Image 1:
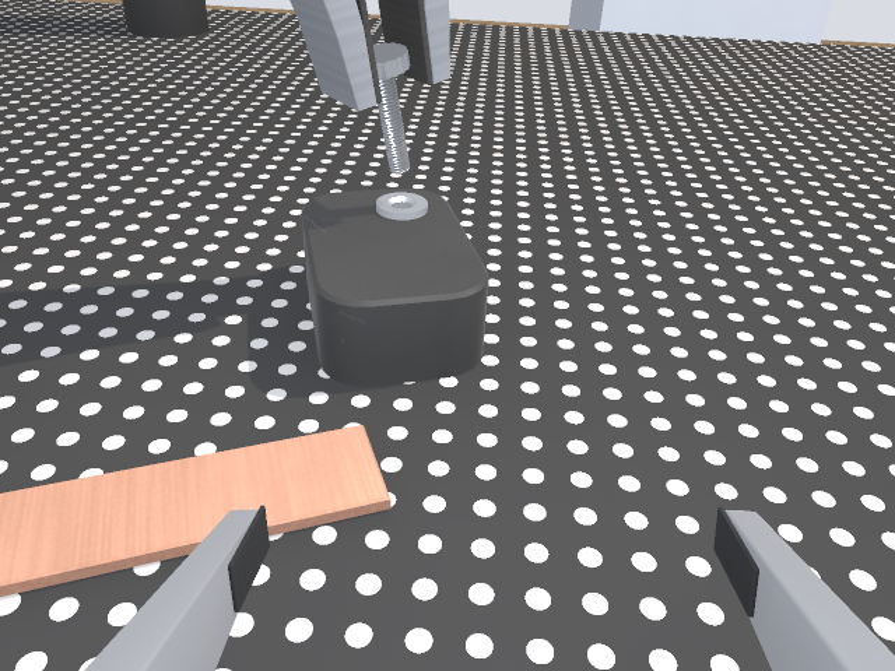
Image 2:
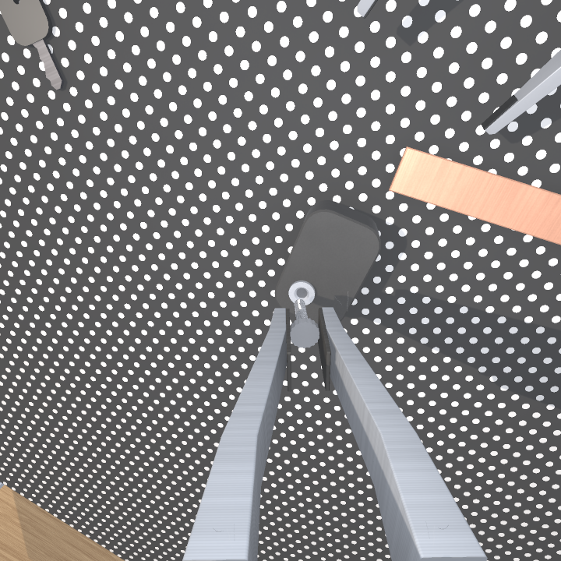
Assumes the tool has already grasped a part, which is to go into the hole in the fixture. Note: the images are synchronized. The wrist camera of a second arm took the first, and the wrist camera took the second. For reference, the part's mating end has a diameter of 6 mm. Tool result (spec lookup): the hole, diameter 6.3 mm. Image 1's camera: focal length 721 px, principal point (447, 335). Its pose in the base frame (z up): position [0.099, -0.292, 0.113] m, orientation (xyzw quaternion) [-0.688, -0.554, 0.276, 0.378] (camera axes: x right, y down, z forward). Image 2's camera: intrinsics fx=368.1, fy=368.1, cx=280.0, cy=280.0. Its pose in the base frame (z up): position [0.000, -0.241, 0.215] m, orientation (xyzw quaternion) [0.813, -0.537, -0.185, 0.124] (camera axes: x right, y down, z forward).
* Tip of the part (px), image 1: (400, 169)
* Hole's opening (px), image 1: (401, 202)
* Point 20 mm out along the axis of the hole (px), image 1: (402, 134)
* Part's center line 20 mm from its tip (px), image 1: (388, 101)
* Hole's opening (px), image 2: (301, 294)
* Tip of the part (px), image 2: (299, 303)
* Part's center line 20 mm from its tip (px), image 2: (302, 321)
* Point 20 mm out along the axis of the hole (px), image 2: (297, 310)
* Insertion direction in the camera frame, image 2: [0.17, -0.40, 0.90]
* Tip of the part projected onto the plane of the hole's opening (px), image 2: (301, 295)
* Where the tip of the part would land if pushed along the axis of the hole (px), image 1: (400, 201)
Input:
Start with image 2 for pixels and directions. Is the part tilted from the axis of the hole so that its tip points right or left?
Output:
Left
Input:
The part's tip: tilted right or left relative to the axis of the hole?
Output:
Left
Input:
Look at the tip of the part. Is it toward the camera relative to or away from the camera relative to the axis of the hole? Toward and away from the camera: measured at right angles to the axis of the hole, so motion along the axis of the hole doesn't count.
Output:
Away
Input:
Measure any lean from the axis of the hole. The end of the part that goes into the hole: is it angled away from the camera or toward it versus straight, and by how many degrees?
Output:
Away from the camera, 3°
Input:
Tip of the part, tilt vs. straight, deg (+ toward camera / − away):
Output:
-3°
